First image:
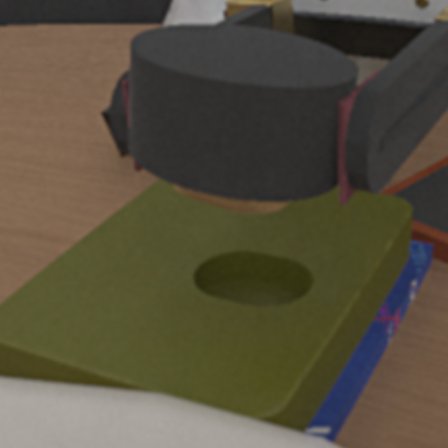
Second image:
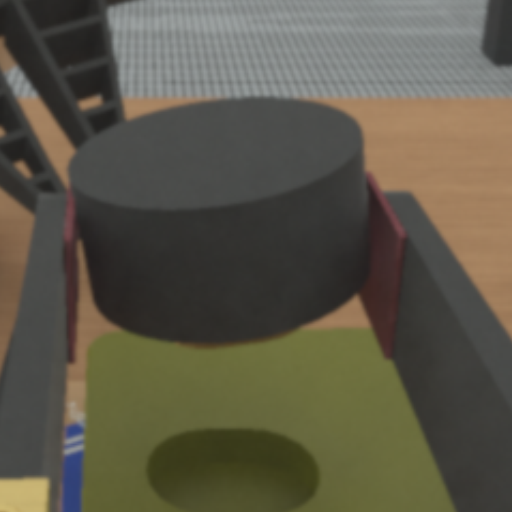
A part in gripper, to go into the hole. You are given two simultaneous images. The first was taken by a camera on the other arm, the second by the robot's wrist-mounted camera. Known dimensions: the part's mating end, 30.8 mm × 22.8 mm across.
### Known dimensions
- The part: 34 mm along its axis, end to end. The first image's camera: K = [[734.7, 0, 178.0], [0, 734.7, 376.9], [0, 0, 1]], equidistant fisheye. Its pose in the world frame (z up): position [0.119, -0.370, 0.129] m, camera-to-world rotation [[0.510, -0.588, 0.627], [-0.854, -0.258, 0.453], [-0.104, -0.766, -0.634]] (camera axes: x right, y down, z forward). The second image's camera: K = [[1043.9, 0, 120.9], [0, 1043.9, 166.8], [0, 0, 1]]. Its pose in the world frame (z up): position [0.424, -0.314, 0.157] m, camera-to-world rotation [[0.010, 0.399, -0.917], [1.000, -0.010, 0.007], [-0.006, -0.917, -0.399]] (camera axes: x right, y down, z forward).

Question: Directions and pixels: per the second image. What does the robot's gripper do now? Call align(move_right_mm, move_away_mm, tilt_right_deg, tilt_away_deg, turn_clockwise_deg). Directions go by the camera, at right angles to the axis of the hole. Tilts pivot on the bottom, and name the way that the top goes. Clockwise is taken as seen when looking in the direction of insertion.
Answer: align(1.1, -7.9, 8, 3, 0)
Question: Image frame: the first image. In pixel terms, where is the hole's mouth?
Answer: (252, 277)
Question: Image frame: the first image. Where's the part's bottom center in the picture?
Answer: (231, 186)
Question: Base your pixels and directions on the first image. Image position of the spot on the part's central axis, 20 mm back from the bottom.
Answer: (238, 108)
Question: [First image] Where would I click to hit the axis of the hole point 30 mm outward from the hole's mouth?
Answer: (246, 174)
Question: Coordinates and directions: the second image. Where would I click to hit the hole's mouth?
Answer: (232, 470)
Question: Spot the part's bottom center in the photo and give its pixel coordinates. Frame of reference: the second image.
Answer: (234, 311)
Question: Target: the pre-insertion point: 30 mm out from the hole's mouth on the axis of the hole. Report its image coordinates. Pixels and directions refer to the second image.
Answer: (238, 335)
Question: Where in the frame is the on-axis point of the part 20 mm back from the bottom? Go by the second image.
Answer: (221, 217)
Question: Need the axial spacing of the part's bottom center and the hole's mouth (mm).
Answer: 30.1 mm
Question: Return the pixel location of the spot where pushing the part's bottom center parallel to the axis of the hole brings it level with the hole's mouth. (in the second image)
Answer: (228, 443)
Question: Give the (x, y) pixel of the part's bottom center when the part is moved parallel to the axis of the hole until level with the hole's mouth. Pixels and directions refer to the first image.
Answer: (239, 292)
